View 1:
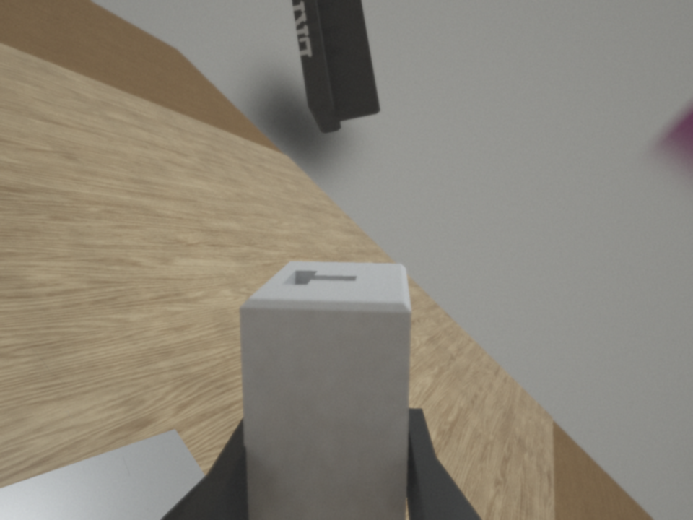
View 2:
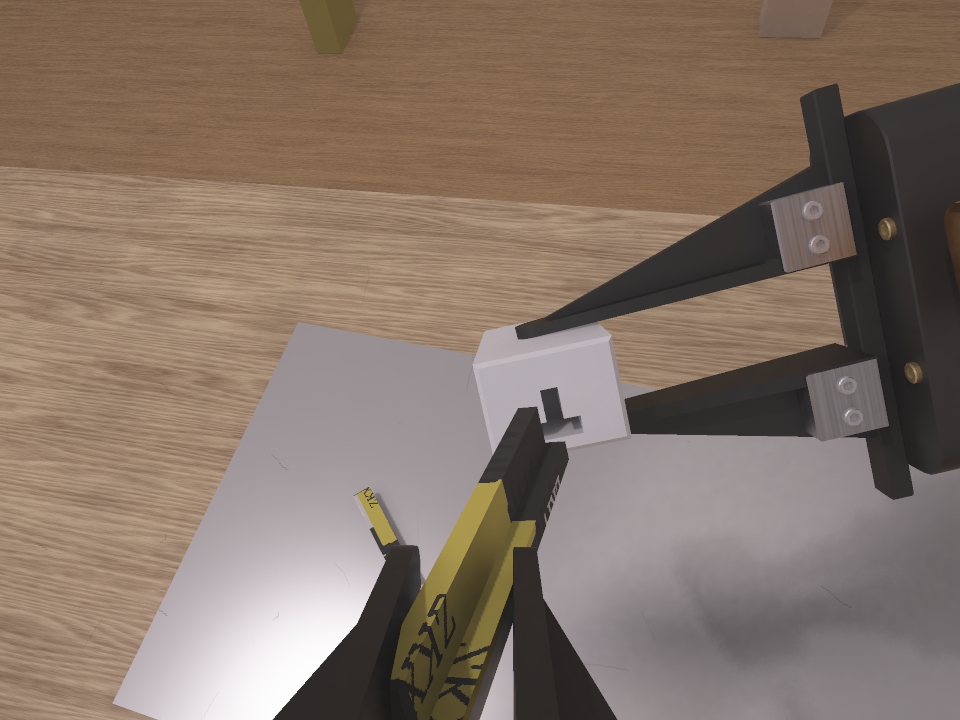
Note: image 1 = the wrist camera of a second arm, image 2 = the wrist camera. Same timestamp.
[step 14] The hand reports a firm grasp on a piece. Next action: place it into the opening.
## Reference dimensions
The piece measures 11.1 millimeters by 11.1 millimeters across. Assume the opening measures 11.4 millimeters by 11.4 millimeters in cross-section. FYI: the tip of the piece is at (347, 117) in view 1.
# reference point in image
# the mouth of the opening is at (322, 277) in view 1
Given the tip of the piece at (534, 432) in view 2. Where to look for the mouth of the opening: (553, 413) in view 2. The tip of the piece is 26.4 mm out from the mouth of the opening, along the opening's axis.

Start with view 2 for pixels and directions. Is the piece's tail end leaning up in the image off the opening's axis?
No
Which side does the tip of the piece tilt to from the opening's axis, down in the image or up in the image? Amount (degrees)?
Up, 14.1 degrees
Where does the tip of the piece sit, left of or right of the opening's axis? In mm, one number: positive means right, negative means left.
-5.0
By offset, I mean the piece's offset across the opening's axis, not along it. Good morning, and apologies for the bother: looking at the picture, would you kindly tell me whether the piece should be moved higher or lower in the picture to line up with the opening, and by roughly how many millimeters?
Lower, by 2.7 mm
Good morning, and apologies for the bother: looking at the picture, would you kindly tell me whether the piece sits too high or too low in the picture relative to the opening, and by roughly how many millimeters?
Too high, by 2.7 mm
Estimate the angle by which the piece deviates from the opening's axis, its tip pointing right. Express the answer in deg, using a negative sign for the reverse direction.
+14.1
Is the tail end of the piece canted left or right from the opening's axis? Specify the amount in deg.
Left, 14.1 degrees
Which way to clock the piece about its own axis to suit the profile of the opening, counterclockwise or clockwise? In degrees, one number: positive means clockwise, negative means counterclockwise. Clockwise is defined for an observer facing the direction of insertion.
-1.4
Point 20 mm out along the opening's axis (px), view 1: (321, 155)
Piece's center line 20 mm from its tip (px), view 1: (329, 7)
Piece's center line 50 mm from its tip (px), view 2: (442, 632)
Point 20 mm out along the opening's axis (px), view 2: (559, 437)
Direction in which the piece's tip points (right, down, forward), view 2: [0.29, -0.39, 0.88]
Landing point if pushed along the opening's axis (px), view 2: (531, 401)
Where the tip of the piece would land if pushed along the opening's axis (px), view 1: (347, 272)
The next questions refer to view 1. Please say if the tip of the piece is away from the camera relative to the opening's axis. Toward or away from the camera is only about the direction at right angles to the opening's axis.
Yes
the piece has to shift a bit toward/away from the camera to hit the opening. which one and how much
toward, 3.8 mm
